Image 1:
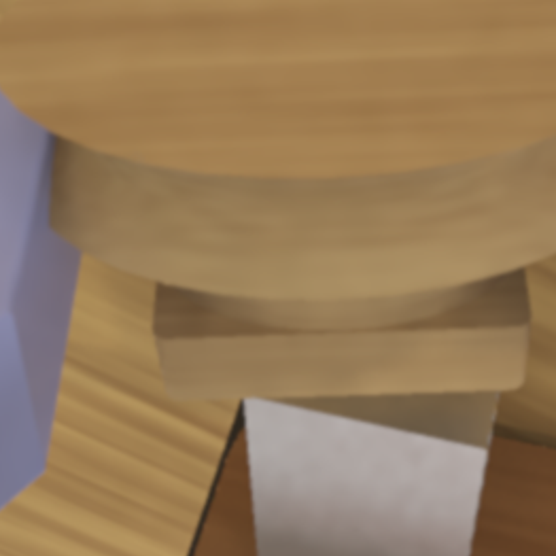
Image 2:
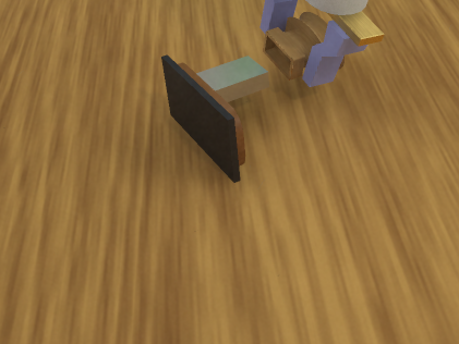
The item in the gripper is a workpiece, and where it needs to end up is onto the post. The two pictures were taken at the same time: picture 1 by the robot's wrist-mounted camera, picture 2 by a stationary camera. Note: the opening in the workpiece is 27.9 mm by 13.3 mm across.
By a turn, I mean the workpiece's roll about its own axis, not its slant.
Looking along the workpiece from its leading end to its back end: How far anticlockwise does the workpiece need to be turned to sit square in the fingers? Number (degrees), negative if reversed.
0
